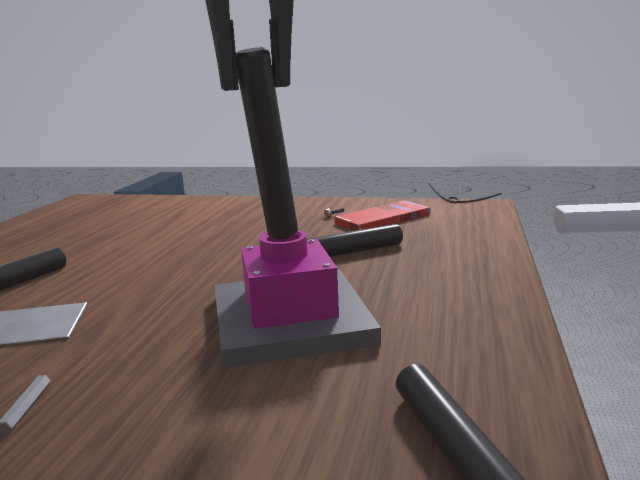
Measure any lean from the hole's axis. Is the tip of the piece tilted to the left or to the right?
The tip is tilted to the right.
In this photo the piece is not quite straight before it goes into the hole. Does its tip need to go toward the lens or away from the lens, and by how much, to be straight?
Toward the lens, 8°
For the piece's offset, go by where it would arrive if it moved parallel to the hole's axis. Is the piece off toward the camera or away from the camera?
toward the camera
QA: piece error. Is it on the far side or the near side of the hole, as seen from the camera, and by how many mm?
Near side, 21.5 mm
